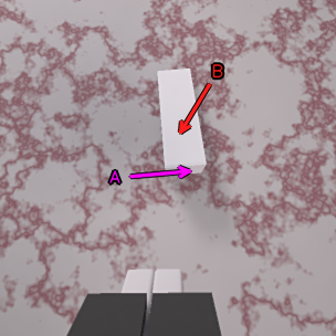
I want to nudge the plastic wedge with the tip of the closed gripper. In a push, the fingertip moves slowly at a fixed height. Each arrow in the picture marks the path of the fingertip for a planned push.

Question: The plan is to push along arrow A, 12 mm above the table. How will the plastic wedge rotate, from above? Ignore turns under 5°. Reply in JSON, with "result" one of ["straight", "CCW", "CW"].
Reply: {"result": "CCW"}
